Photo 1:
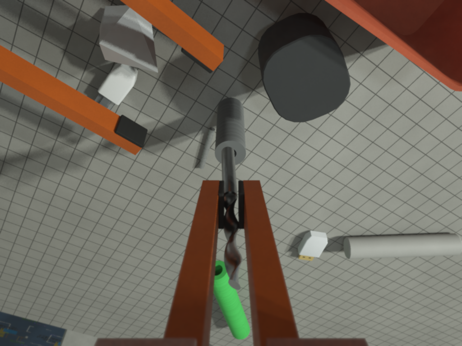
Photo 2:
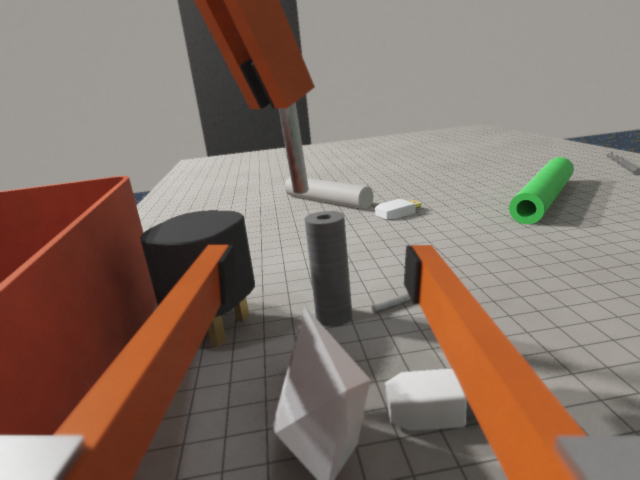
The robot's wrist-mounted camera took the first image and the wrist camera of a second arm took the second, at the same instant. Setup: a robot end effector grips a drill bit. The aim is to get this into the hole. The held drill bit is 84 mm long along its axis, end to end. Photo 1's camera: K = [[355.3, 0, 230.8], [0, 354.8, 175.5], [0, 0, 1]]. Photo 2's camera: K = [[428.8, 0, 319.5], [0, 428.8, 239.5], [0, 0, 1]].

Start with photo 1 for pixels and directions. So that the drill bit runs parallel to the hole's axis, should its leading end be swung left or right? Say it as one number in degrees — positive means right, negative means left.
2

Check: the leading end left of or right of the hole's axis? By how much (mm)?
Left, 2 mm

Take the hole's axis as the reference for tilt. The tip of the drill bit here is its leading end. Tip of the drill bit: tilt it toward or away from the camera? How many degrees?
Toward, 2°

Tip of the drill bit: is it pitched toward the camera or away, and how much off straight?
Away, 2°

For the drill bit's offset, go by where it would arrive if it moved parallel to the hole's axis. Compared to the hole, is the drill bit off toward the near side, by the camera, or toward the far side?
Toward the near side, 13 mm.

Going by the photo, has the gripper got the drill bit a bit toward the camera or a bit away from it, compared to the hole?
A bit toward the camera, 13 mm.
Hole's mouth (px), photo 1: [230, 153]
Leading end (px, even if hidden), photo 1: [227, 151]
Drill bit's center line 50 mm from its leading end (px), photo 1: [231, 217]
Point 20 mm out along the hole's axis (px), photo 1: [230, 175]
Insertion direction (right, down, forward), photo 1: [0.00, -0.64, 0.77]
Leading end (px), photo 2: [301, 192]
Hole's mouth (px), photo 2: [324, 217]
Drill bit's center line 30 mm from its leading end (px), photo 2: [289, 120]
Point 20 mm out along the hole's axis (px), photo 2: [320, 174]
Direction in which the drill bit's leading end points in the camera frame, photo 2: [0.14, 0.93, 0.35]
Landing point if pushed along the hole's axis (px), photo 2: [305, 225]
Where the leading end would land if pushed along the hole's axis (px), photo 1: [227, 135]
